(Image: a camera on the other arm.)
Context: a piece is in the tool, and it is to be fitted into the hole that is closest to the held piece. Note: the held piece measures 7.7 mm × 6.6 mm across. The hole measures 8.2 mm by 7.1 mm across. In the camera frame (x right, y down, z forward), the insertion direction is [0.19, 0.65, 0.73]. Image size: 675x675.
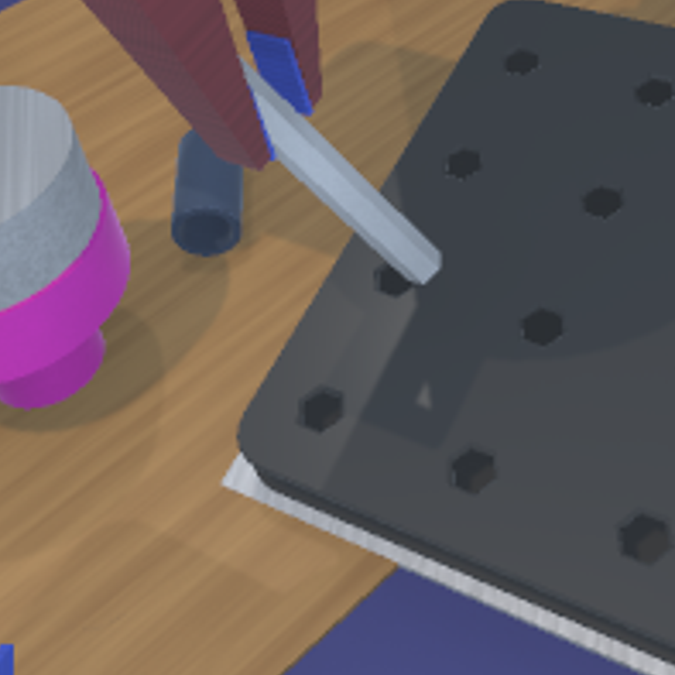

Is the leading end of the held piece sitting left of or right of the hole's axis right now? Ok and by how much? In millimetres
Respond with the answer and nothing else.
5.6 mm right
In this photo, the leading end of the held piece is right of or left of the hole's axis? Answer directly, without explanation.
Right
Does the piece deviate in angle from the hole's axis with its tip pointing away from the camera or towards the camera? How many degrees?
8° towards
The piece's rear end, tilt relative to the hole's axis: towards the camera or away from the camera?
Away
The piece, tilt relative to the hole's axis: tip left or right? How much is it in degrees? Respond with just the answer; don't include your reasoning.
18° right
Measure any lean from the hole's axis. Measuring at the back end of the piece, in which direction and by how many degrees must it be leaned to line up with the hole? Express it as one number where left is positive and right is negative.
-18°
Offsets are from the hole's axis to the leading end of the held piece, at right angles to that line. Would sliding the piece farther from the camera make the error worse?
No
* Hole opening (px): (396,277)
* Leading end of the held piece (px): (425,267)
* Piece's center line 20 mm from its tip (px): (364,209)
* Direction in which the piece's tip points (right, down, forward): [0.51, 0.59, 0.63]
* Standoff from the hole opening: 7.3 mm
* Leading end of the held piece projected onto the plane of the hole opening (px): (433,289)
